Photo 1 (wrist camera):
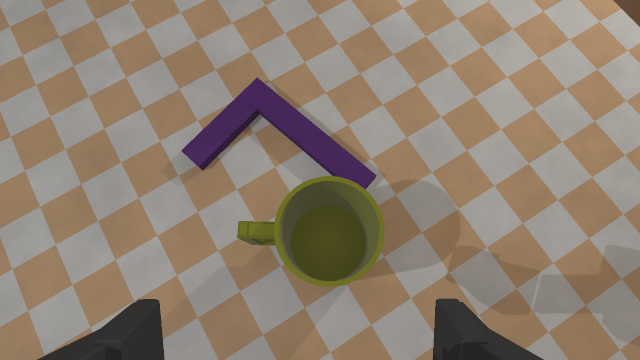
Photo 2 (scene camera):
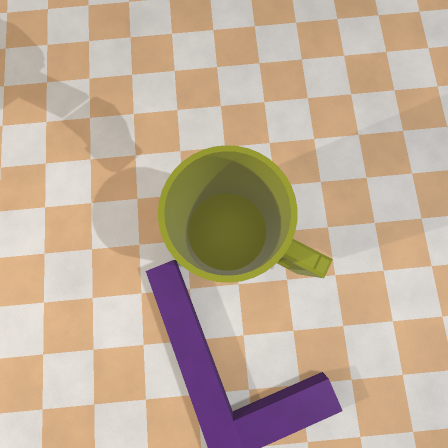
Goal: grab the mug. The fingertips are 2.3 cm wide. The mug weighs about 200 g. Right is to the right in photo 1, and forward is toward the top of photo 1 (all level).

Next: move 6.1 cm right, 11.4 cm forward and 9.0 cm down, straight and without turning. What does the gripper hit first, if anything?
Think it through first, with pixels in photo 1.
Path of the gripper's tip: (297, 332) to (401, 132)
Height above the table: 19.5 cm to 10.5 cm
Nothing is in the way.
Answer: Nothing

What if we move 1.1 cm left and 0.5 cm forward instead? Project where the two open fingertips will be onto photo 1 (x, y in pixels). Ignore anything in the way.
(134, 318) and (402, 318)

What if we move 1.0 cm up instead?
(149, 336) and (442, 336)
